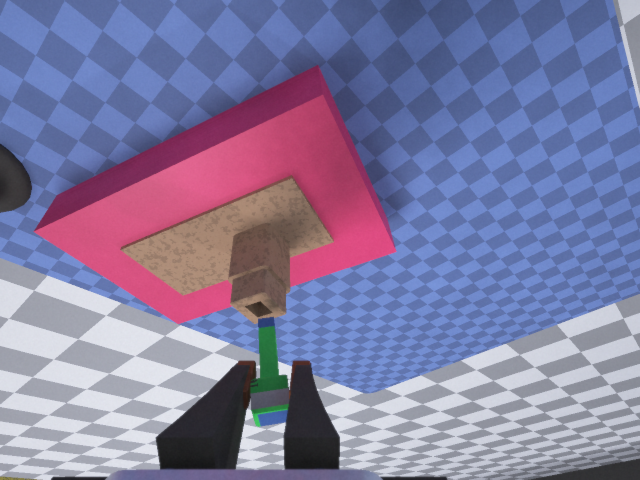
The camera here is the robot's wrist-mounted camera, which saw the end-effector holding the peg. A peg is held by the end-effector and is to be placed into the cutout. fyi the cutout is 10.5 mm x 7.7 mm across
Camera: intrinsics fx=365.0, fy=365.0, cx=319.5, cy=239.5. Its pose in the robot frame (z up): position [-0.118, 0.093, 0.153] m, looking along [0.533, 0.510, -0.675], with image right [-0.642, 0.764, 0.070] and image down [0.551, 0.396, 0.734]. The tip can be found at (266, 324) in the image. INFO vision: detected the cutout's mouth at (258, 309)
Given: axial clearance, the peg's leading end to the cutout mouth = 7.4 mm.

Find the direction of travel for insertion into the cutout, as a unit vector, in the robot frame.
[0.00, 0.00, -1.00]

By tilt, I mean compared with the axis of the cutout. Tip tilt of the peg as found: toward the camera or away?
As found, the tip is tilted 6° away from the camera.

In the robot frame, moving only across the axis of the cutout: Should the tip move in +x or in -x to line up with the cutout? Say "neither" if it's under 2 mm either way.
+x

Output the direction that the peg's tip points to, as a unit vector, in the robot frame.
[0.12, -0.01, -0.99]

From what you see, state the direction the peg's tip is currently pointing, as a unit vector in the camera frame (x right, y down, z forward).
[-0.16, -0.66, 0.73]

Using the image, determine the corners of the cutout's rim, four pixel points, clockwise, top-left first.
(244, 306), (260, 301), (272, 312), (257, 317)

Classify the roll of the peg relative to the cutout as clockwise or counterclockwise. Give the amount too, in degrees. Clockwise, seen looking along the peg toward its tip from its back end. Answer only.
Clockwise, 25°

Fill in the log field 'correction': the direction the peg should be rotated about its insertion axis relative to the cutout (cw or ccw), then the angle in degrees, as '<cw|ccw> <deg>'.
ccw 25

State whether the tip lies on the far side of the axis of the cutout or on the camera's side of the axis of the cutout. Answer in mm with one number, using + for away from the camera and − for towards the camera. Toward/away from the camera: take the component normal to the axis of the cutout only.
-1

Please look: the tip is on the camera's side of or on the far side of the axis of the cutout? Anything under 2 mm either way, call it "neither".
neither

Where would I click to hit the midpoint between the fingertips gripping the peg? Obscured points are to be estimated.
(274, 368)

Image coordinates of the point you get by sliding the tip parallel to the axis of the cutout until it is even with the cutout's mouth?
(267, 308)

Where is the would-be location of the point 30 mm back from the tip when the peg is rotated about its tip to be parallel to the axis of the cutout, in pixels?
(264, 398)

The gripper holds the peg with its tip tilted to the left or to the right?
The tip is tilted to the left.

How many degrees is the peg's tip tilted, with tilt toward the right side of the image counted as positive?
-4°

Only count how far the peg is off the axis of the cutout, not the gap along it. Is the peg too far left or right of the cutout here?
right

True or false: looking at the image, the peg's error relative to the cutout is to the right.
True

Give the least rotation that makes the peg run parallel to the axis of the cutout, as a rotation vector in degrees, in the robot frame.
[0, 7, 0]

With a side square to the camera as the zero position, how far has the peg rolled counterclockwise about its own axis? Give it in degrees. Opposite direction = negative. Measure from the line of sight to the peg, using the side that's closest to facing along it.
+4
